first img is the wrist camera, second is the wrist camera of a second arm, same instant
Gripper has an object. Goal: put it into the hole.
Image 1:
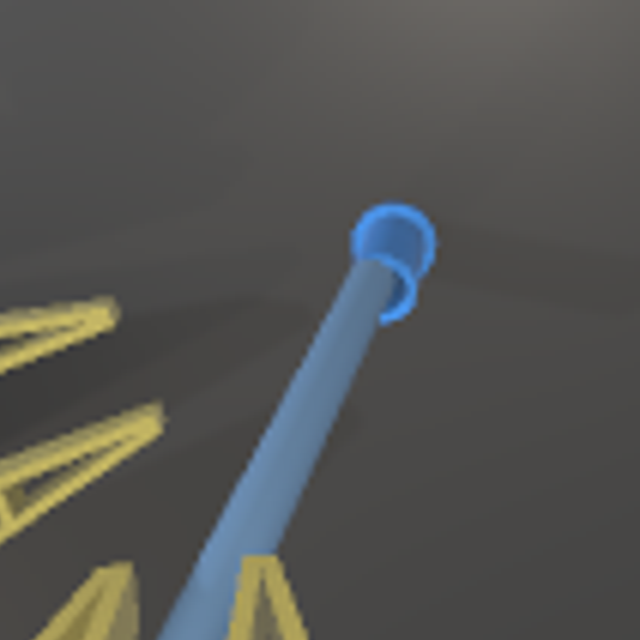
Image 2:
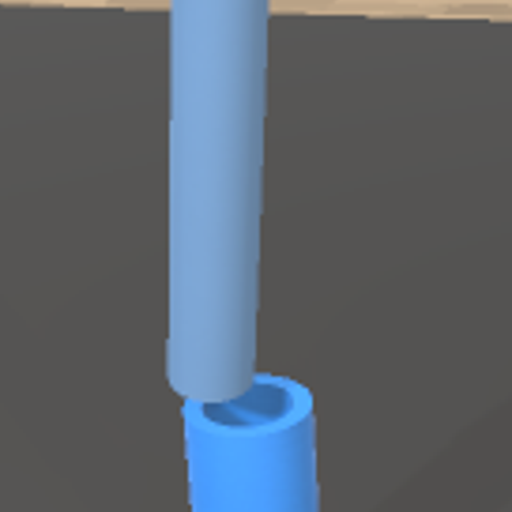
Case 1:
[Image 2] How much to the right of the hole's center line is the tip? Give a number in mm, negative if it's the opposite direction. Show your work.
Tip at (211, 375), hole at (248, 404)
Gap along the axis ≈ 3.1 mm
Pushed straight in, it lands at (213, 406)
Its miss has a component of 34.3 px to the left
Scale that way ≈ 11.47 px/mm
Offset = 34.3 / 11.47 = 3.0 mm
Answer: -3.0
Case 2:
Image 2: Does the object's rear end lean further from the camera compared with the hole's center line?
no
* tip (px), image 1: (372, 279)
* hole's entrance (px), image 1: (382, 289)
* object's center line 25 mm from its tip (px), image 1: (334, 357)
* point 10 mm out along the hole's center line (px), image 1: (376, 309)
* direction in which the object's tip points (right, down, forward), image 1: [0.19, -0.41, 0.89]
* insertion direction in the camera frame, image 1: [0.06, -0.27, 0.96]
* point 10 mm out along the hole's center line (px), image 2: (241, 303)
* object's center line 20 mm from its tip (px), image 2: (215, 185)
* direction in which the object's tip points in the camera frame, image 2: [-0.11, 0.81, 0.57]
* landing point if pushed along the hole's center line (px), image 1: (374, 273)
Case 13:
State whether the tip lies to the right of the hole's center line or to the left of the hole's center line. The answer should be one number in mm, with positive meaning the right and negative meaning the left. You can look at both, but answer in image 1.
-2.0
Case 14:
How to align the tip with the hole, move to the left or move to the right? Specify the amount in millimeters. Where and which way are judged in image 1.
2.0 mm right
